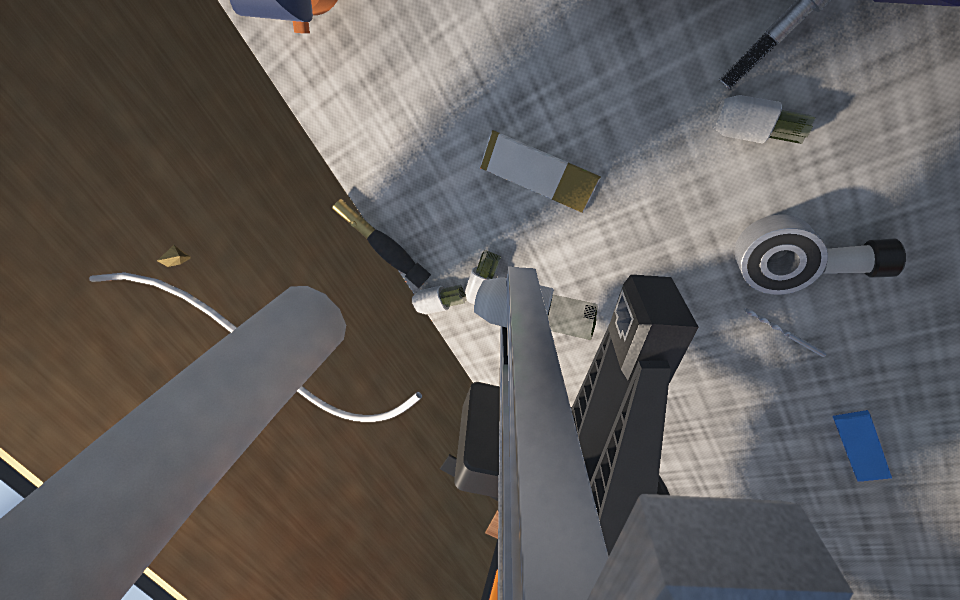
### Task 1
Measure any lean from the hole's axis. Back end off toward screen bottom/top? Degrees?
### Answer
Toward screen top, 9°

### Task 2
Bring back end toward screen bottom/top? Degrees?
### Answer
Toward screen bottom, 9°

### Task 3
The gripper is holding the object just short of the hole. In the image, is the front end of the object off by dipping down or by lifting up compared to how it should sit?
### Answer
down

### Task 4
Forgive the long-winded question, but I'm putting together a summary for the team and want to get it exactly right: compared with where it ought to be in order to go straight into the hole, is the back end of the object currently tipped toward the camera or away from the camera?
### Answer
Away

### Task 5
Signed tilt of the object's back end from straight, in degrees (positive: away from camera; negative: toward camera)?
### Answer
+12°

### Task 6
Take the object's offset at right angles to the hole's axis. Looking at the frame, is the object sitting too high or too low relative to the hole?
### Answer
Too low

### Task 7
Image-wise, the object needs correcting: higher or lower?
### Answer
Higher

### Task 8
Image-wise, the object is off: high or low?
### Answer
Low
